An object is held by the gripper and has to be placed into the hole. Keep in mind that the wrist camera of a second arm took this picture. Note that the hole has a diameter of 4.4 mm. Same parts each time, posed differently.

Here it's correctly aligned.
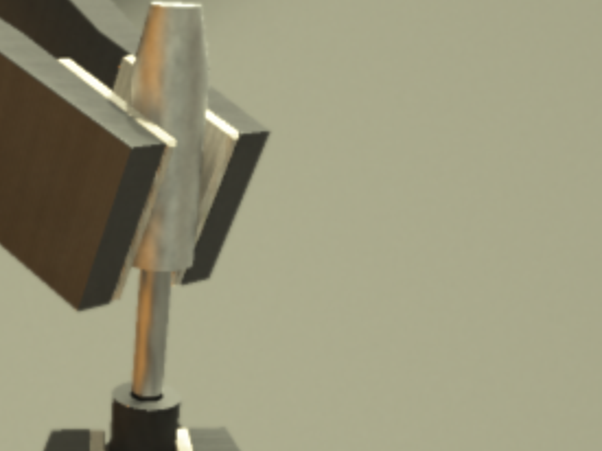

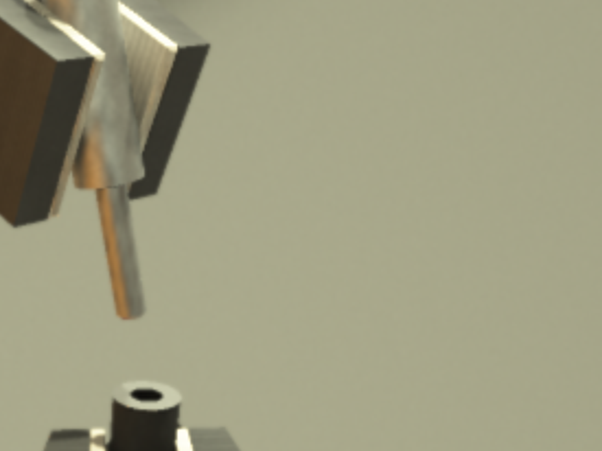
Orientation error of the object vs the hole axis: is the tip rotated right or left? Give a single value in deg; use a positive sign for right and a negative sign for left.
12.6
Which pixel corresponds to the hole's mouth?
(146, 395)
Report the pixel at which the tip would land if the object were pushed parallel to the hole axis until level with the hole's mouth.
(127, 380)
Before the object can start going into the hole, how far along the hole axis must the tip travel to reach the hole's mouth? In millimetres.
9.1 mm

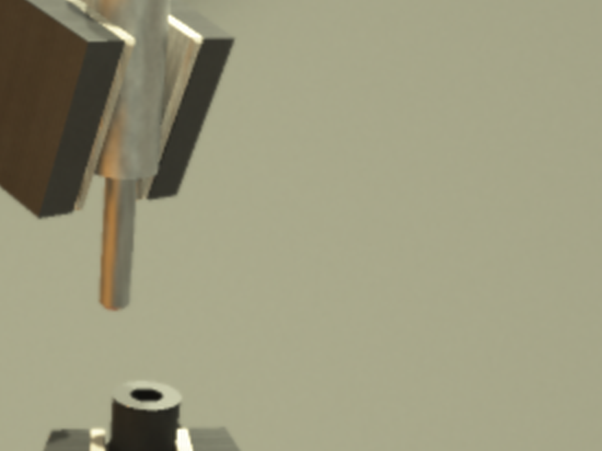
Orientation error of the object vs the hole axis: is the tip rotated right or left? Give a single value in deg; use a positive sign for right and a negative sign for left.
0.2
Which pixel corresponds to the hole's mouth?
(146, 395)
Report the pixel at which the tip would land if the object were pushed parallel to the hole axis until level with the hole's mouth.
(109, 380)
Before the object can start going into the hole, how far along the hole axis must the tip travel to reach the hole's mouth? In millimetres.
10.4 mm
